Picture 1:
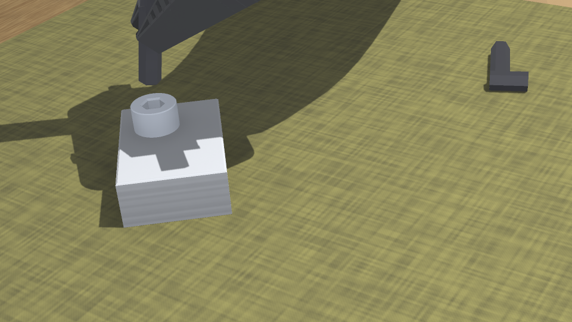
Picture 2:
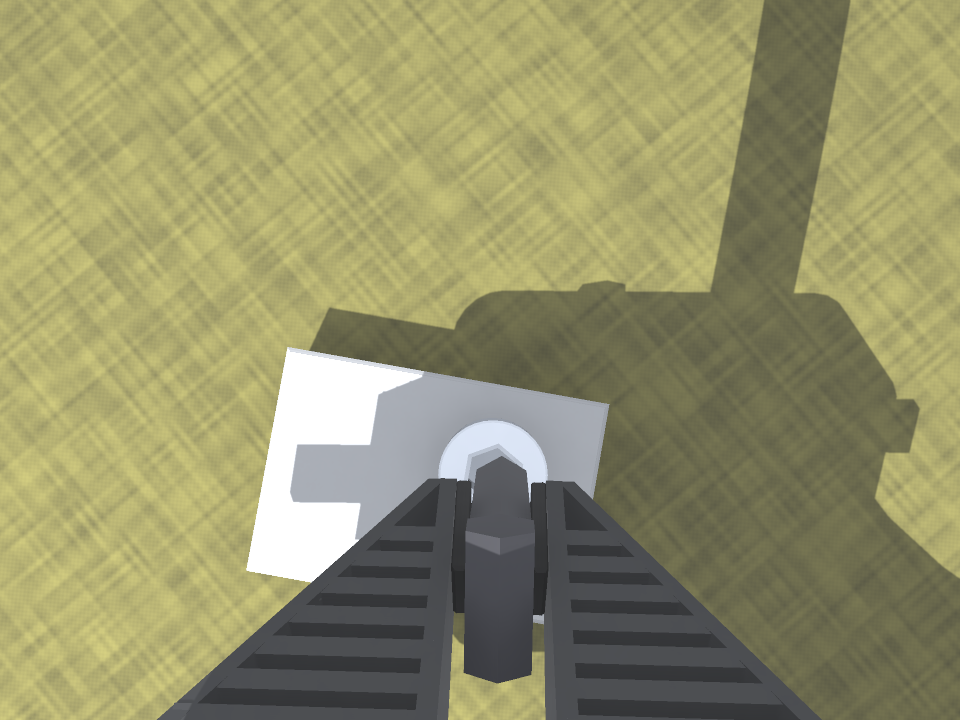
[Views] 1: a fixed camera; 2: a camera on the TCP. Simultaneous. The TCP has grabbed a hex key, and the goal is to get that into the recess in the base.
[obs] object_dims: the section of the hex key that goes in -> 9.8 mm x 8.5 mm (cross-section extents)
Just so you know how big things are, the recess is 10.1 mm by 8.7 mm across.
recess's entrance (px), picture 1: (153,103)
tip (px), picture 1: (150,81)
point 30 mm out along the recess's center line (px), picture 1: (142,39)
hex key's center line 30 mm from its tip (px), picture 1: (150,15)
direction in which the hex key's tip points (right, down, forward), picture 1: [-0.08, 0.86, 0.50]
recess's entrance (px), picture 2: (493,475)
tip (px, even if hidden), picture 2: (501,483)
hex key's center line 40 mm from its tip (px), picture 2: (499,567)
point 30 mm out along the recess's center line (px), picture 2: (495,496)
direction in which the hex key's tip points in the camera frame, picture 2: [0.03, -0.12, 0.99]
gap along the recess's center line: 9.9 mm
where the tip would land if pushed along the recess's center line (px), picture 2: (500,476)
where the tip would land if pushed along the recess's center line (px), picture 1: (153,101)
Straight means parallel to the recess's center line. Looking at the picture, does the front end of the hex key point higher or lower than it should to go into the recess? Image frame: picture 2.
higher
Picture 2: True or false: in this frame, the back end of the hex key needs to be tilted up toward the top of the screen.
True
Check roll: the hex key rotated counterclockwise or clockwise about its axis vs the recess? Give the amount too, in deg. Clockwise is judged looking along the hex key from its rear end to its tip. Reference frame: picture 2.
counterclockwise, 9°
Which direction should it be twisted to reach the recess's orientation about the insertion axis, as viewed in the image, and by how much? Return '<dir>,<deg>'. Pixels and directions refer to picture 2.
clockwise,9
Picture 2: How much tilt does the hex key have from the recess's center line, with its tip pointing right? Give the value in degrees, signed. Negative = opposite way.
1
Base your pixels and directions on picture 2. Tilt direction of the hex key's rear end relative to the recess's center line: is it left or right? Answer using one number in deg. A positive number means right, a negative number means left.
-1
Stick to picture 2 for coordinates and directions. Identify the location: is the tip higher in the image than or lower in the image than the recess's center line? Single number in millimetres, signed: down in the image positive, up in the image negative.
0.3
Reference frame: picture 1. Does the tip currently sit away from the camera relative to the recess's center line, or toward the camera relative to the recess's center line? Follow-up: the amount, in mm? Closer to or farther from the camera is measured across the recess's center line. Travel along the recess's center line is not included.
away, 1.3 mm
